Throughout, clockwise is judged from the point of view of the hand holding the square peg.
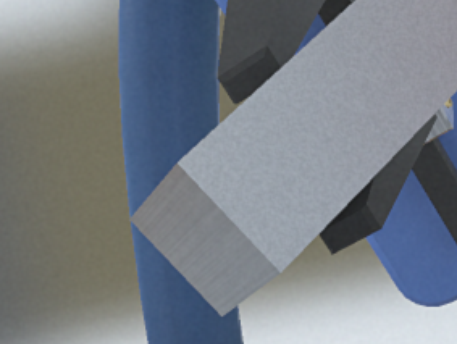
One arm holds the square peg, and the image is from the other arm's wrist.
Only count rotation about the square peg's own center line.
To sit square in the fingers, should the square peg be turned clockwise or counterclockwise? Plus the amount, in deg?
Counterclockwise, 16.4°

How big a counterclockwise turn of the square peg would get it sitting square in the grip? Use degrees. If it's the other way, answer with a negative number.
16.4
